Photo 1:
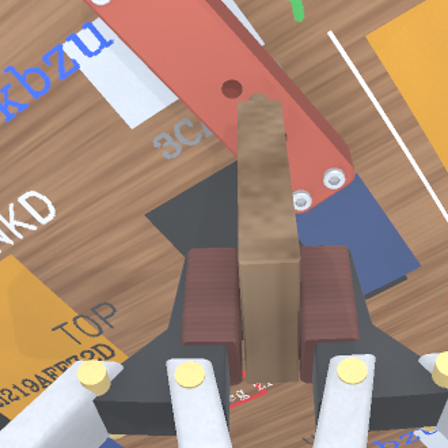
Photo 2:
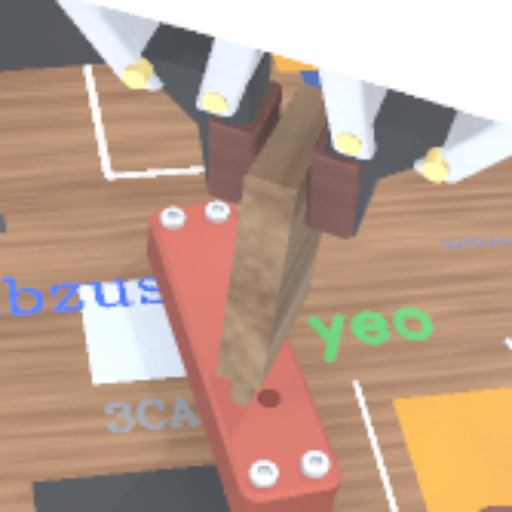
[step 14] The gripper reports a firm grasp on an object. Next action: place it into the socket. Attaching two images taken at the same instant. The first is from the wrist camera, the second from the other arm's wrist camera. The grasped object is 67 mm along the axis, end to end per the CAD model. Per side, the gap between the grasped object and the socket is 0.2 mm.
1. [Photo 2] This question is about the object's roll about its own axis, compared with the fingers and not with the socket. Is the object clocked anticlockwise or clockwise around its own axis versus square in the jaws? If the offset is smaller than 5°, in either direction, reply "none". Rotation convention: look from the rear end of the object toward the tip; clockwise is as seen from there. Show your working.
Across its tip, its midline runs from (247,365) to (267,372)
Square in the fingers, that would run from (247,365) to (267,372)
So it's rolled about 0°
Answer: none
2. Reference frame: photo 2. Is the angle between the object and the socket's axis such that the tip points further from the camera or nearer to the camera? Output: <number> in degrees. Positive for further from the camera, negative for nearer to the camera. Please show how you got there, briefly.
If it were straight, the object would be seen about 40° from end-on
It's seen about 40° from end-on
Its rear end leans 40 - 40 = 0°
Answer: 0
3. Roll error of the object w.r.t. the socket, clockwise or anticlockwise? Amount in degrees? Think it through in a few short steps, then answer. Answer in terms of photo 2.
Across its tip, its midline runs from (247,365) to (267,372)
Matched to the socket, that would run from (247,370) to (267,367)
So it's rolled about 38° clockwise
Answer: Clockwise, 38°
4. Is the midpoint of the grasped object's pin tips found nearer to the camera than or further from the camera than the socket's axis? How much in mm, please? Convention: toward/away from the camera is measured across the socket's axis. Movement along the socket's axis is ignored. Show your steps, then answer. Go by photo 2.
Photo 2: tip at (257,369), socket at (257,366)
Photo 1: tip at (259,132), socket at (255,114)
Let g be the gap along the axis, d the offset away from photo 2's camera, and s the offset to the right in photo 2
s ≈ 0.0 mm
In photo 2 it looks -0.5 mm out along the axis: 0.64 g + 0.77 d = -0.5
In photo 1 it looks 4.8 mm out along the axis: 0.48 g - 0.85 d - 0.22 s = 4.8
Solving: g = 3.6 mm, d = -3.6 mm
Answer: Nearer, 3.6 mm
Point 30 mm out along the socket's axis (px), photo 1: (256,181)
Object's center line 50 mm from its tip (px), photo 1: (267,264)
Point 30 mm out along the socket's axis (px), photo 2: (272,273)
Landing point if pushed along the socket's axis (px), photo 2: (255,379)
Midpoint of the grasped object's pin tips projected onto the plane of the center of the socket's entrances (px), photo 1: (259,126)
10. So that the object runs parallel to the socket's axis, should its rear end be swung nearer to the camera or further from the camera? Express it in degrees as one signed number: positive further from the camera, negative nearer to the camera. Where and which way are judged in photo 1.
+1
